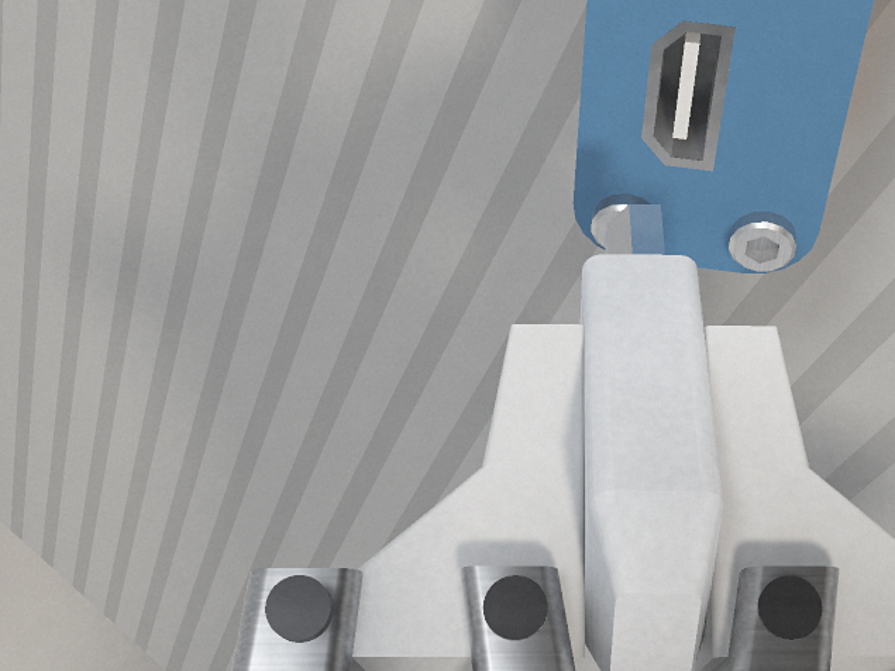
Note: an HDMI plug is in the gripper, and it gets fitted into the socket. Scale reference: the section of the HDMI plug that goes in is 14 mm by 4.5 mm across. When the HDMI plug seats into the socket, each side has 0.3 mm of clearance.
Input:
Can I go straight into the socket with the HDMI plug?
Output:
Not yet. Tilt the HDMI plug's back end 8° left and 3° away from the camera, pivoting on its leading end. Move the HDMI plug 2.9 mm right and 4.7 mm toward the camera. Then slide it straight in.

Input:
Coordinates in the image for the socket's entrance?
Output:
[685, 97]

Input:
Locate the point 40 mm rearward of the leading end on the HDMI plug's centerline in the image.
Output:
[653, 643]

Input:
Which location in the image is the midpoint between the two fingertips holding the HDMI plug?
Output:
[637, 358]

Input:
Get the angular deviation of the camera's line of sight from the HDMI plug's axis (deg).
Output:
41°

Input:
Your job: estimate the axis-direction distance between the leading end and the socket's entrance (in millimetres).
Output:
18.6 mm

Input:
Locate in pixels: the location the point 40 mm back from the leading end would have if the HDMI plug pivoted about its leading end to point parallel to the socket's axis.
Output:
[572, 654]

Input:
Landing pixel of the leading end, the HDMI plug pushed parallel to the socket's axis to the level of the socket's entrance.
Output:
[649, 132]
